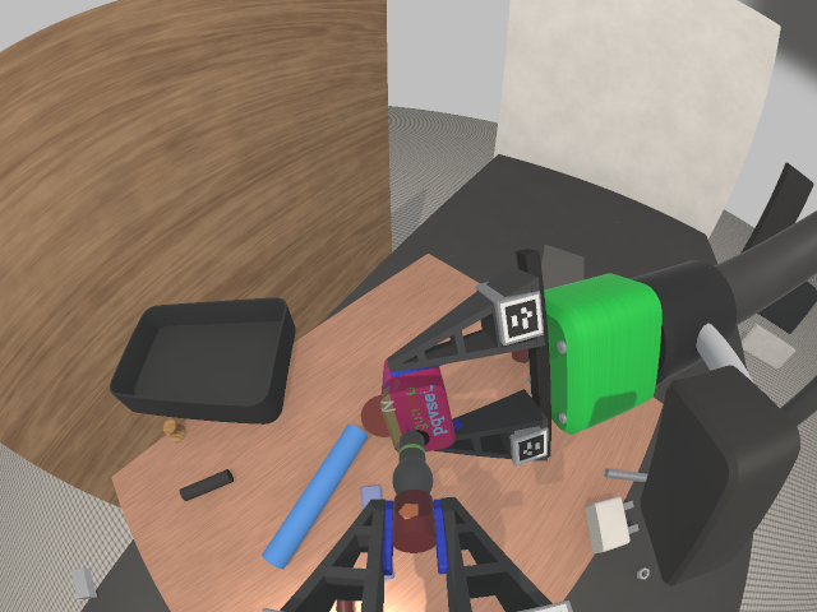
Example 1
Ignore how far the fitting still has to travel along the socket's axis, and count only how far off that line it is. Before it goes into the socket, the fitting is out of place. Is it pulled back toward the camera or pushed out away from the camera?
Pulled back
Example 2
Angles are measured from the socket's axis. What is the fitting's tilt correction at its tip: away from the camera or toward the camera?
The tip needs 1.5° away from the camera.
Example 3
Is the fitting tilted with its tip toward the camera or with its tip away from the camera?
It's tilted 1.5° with its tip toward the camera.
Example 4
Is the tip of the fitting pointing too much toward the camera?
Yes
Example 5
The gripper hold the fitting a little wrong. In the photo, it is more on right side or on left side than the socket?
Left side
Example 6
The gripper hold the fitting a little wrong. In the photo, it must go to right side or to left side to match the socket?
Right side
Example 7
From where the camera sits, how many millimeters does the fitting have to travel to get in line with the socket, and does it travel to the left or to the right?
2.3 mm, to the right
